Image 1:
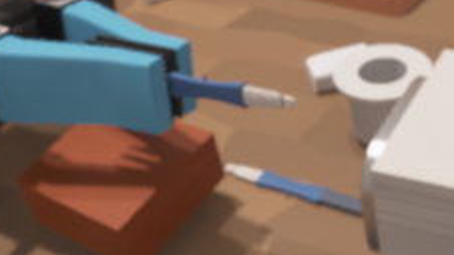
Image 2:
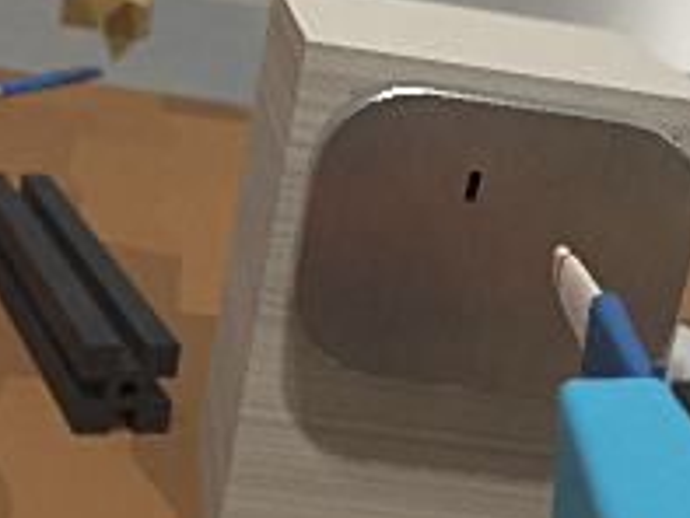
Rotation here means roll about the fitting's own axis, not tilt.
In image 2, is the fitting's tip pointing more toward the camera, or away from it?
away
